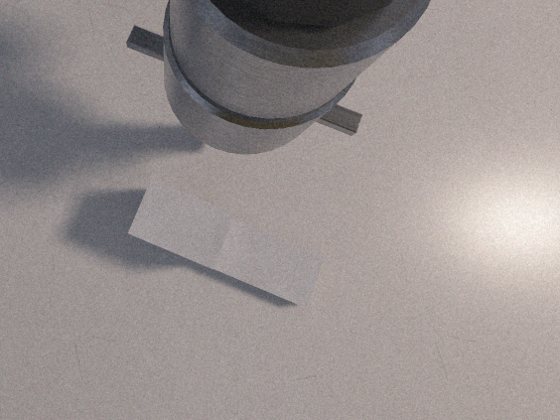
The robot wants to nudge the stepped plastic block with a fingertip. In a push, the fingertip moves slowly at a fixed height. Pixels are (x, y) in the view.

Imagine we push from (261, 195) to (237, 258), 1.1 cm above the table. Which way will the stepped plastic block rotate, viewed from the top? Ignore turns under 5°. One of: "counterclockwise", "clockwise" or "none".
clockwise
